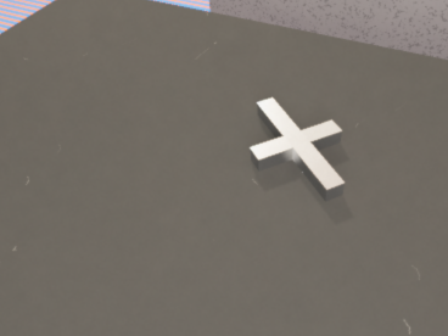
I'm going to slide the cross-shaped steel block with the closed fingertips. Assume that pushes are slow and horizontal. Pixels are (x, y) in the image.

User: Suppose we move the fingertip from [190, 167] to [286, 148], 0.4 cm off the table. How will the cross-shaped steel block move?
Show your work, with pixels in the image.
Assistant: In the image, it goes mostly right.
The center of mass is at [296, 145].
The push's line passes through the center of mass.
Pushing right, through the center of mass, slides it with almost no turn.
Answer: It slides along with almost no turn.
